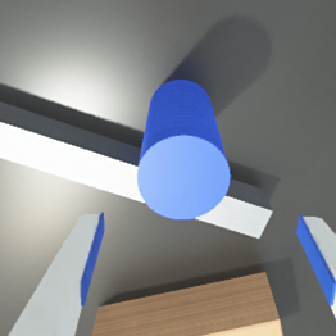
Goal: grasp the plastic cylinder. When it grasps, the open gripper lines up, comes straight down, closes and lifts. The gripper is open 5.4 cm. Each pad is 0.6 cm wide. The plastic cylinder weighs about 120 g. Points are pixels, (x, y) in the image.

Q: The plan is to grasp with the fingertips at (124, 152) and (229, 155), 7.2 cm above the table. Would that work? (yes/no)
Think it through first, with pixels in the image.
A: Way in: clear.
The fingers overlap it by 2.4 cm from their tips.
Width at the pads: 4.2 cm
Once gripped, the pads press on it head-on.
Weight: about 120 g
Center of mass: (181, 137), 0.1 cm horizontally from the middle of where it's gripped
The pads can hold that.
Answer: yes
